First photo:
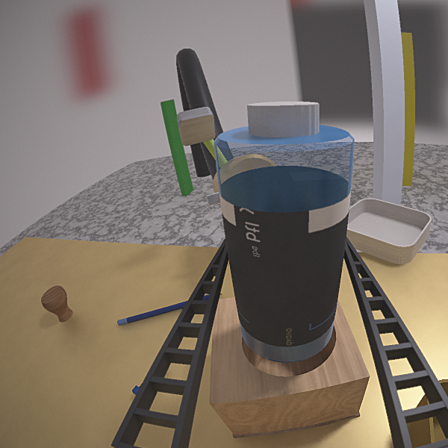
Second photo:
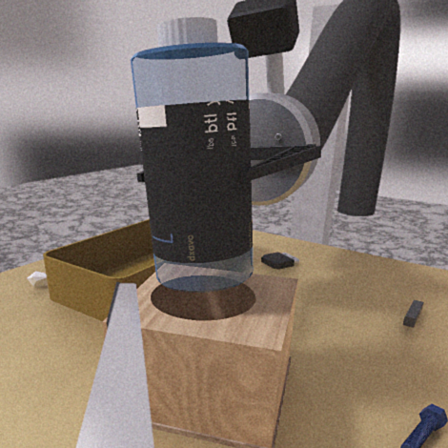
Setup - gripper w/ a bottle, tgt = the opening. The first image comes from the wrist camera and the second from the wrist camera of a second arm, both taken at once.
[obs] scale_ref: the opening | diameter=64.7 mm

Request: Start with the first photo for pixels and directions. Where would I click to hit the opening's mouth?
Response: [288, 335]
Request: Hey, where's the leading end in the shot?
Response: [286, 326]
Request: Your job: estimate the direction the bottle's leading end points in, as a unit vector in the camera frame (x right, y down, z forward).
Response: [0.03, 0.86, 0.51]
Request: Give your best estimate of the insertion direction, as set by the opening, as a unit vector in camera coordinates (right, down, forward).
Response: [0.11, 0.85, 0.51]
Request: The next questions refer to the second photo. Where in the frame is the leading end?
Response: [204, 274]
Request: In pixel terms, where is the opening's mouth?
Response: [203, 295]
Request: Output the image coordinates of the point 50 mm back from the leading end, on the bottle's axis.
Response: [198, 191]
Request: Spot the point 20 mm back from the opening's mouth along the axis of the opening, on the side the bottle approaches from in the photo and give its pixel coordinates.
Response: [203, 265]
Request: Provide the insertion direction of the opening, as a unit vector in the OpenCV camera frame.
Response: [-0.01, 0.90, 0.43]
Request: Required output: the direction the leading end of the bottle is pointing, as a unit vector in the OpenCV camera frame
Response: [0.07, 0.92, 0.39]
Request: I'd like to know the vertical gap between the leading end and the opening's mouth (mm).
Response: 13 mm
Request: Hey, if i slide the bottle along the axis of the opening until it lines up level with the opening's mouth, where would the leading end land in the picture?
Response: [204, 294]
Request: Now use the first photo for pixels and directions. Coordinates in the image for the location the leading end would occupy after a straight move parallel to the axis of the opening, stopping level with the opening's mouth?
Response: [288, 338]
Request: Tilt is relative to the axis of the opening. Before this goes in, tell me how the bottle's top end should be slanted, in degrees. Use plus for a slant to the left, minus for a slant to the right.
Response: +4.9°
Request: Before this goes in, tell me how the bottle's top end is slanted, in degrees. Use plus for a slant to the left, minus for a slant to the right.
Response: -4.9°
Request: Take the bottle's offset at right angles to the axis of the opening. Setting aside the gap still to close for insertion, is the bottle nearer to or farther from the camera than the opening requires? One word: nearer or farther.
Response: nearer
